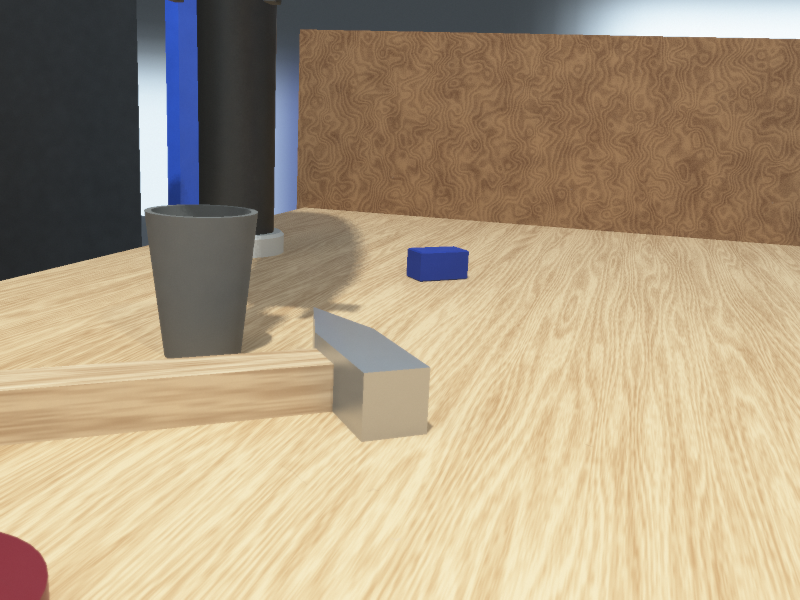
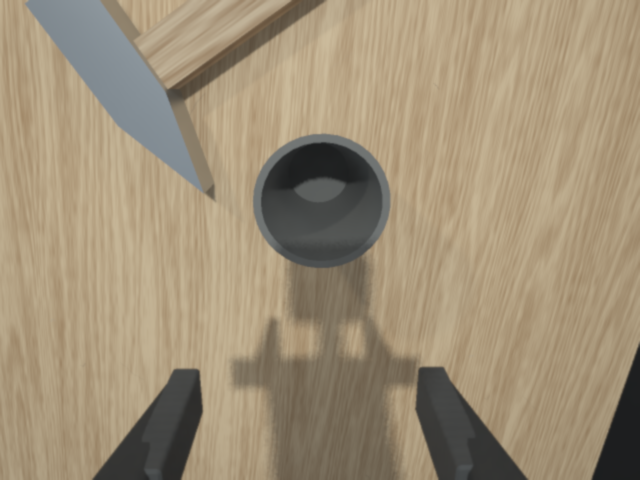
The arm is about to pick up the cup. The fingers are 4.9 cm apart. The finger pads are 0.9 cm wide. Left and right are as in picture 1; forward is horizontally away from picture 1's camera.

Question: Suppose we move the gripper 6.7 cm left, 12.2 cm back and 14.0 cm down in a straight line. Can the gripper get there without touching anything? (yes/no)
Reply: yes
